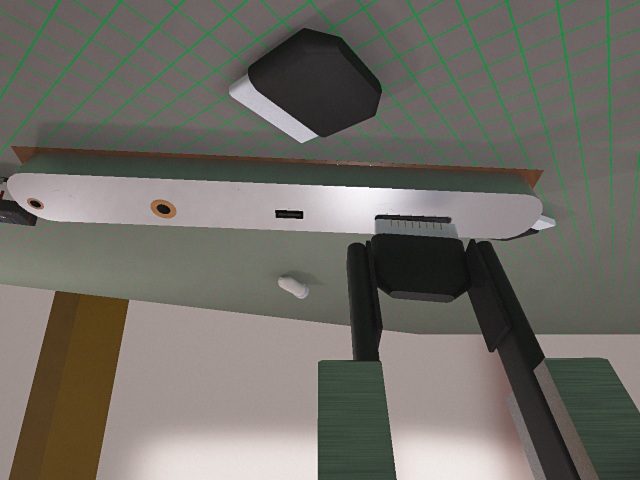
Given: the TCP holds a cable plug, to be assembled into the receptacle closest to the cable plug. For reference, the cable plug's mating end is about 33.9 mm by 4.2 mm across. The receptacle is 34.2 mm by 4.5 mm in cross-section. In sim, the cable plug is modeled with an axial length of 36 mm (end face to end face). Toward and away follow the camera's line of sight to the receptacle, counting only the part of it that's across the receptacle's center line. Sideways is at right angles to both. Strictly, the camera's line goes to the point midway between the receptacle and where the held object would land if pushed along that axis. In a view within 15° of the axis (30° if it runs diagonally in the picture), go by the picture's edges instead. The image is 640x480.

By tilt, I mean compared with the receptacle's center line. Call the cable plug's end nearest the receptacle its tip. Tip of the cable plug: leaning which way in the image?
Right
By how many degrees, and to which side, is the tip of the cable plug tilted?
6.0° to the right
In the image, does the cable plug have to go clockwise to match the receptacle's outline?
Yes.
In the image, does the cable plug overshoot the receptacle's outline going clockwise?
No.
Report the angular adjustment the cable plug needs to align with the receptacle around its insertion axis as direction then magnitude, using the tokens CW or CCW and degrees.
CW 3.5
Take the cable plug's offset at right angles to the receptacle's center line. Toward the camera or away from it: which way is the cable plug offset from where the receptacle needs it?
Toward
